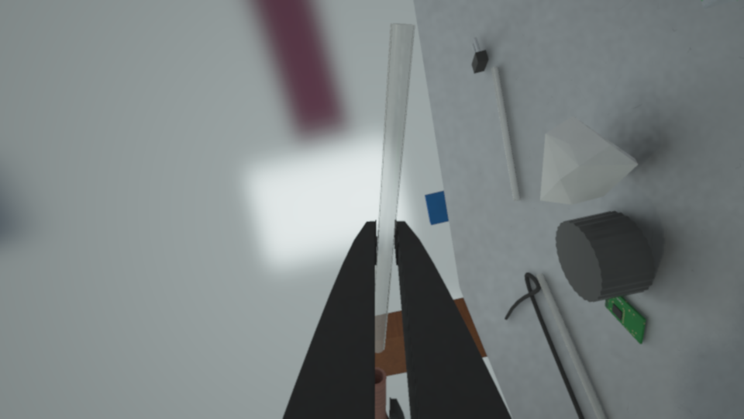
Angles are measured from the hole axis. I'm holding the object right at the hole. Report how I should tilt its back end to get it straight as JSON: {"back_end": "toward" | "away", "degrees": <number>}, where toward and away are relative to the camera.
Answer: {"back_end": "away", "degrees": 3}

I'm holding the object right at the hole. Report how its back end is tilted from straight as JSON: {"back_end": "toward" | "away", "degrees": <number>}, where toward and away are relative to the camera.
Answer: {"back_end": "toward", "degrees": 3}

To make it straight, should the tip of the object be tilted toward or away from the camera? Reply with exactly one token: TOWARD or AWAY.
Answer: TOWARD

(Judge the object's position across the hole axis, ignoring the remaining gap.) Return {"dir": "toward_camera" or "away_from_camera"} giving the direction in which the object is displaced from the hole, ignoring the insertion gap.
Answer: {"dir": "away_from_camera"}

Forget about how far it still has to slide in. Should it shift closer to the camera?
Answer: Yes

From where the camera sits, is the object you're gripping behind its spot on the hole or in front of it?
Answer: Behind

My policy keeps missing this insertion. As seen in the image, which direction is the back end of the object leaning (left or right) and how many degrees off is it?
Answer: Right, 3 degrees

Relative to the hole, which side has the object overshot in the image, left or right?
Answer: Right

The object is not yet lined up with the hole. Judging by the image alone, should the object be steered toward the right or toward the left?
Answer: Toward the left

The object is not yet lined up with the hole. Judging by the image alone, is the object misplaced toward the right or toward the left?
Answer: Toward the right
